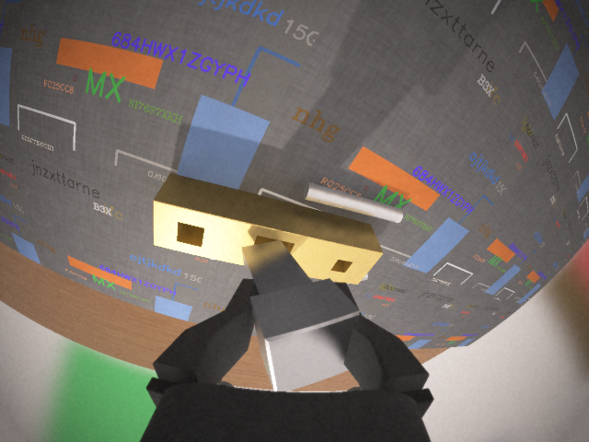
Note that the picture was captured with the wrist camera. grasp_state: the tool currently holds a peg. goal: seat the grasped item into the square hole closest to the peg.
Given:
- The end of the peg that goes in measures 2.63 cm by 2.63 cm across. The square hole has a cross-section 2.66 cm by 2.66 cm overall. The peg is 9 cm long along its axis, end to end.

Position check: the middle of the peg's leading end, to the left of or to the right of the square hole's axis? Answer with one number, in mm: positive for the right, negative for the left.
-5.5
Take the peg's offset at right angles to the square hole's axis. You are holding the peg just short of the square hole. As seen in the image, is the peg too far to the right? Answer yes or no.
No
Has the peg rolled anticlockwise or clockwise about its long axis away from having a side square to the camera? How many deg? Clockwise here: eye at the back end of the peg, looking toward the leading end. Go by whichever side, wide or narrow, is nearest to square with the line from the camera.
18° clockwise
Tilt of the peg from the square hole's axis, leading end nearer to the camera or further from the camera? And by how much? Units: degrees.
21° further
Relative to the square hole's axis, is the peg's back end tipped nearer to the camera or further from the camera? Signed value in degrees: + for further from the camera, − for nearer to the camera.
-21
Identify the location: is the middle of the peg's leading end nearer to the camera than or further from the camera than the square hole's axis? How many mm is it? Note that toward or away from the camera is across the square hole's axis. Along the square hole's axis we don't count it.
0.1 mm nearer
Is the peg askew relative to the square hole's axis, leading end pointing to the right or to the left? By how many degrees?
14° left
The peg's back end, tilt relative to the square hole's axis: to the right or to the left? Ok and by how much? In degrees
14° right
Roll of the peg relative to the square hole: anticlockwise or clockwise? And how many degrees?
19° anticlockwise
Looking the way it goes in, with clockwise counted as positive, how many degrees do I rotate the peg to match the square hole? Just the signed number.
+19
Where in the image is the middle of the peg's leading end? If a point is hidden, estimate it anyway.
(262, 260)
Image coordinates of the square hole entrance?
(270, 252)
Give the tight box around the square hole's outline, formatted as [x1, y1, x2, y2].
[247, 235, 294, 267]
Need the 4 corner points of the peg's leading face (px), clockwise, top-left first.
(243, 247), (278, 241), (280, 271), (247, 278)
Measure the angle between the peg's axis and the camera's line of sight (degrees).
30
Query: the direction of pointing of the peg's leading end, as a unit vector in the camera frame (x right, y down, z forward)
[-0.33, -0.30, 0.89]
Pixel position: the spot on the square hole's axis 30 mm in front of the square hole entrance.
(271, 287)
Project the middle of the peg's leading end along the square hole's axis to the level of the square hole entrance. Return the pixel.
(262, 252)
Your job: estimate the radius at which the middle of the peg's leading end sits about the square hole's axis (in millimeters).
5.5
